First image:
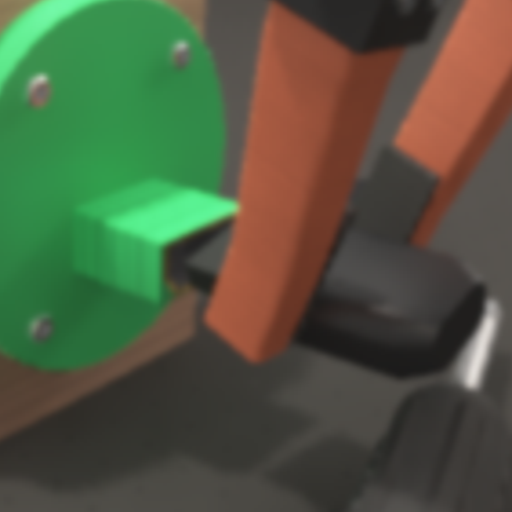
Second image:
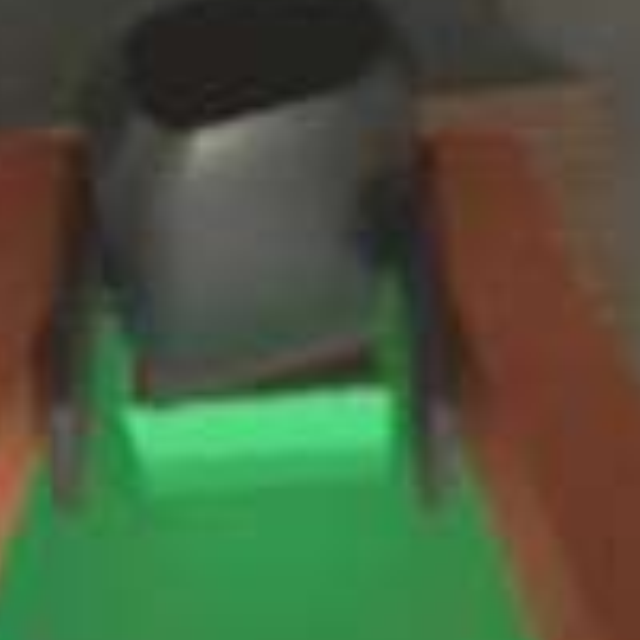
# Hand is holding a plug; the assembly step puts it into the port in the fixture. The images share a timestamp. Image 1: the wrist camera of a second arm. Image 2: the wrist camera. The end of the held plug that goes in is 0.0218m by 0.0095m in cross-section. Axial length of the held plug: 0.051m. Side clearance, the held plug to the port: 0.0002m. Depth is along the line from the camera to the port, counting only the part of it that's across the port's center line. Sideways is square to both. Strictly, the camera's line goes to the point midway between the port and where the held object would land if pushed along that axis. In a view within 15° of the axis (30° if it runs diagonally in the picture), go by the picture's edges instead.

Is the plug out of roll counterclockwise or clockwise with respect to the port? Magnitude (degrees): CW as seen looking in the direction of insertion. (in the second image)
16° counterclockwise

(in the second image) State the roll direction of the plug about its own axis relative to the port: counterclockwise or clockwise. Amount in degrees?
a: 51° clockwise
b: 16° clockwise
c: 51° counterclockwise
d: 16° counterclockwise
d

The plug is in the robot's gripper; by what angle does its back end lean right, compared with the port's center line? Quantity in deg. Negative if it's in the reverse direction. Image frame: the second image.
+4

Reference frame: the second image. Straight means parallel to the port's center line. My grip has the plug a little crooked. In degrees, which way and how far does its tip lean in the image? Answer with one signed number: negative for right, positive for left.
4°

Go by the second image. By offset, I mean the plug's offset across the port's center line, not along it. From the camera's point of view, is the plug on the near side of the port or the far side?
The near side.

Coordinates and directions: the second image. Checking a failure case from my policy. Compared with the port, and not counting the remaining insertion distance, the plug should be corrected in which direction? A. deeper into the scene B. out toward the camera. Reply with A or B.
A
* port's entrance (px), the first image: [204, 254]
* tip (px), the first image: [225, 252]
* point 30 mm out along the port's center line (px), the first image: [337, 297]
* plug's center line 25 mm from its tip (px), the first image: [333, 287]
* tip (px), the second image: [250, 333]
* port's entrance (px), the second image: [252, 337]
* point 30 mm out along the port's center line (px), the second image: [228, 189]
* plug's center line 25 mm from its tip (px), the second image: [250, 214]
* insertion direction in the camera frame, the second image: [0.07, 0.58, 0.81]
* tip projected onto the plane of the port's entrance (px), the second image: [254, 355]
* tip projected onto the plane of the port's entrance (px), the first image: [204, 245]

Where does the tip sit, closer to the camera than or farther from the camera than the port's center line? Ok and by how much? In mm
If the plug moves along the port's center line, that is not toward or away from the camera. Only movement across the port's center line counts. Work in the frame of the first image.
1 mm closer
